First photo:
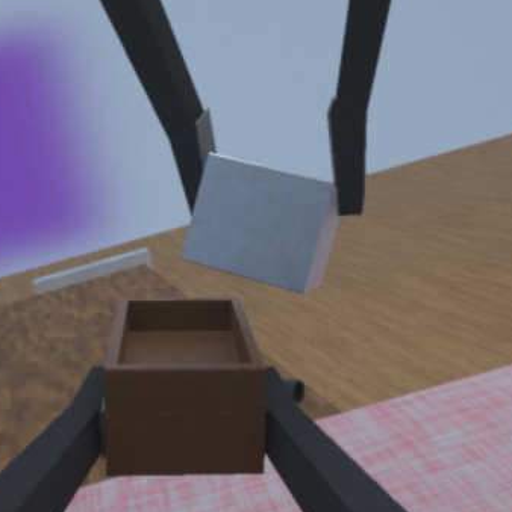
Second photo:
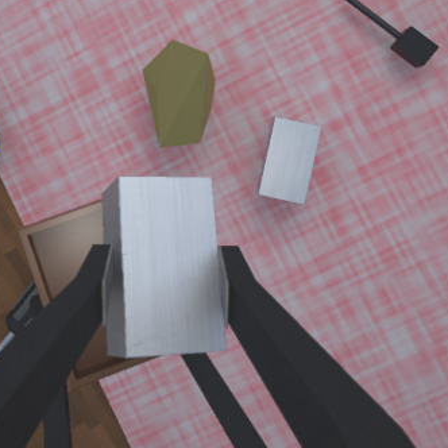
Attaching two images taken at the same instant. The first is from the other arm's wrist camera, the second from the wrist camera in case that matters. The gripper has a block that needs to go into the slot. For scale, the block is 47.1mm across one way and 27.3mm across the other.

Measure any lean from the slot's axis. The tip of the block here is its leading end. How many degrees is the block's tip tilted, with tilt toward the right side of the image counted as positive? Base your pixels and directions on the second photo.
-12°
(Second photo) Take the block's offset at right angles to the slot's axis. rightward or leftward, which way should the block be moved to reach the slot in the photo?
leftward
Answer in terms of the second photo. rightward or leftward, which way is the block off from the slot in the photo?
rightward
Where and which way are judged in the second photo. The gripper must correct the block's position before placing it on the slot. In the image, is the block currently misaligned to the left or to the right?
To the right
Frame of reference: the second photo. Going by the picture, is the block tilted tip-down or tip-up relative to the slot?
tip-down
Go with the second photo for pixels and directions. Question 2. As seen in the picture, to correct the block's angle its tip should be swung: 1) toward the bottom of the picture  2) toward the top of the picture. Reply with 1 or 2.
2
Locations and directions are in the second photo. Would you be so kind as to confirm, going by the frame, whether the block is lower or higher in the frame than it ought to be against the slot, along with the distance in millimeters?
Higher, 8.4 mm
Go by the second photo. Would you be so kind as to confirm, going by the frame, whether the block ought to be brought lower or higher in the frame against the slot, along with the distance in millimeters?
Lower, 8.4 mm
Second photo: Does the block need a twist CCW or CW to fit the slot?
It needs an 18° twist CCW.
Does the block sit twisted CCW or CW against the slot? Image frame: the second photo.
It sits twisted 18° CW.
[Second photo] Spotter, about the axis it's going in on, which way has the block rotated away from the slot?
Clockwise
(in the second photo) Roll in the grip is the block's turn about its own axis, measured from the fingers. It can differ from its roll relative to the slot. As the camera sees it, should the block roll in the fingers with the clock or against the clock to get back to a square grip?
with the clock
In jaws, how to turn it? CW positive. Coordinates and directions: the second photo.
+4°
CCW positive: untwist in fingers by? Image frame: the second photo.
-4°
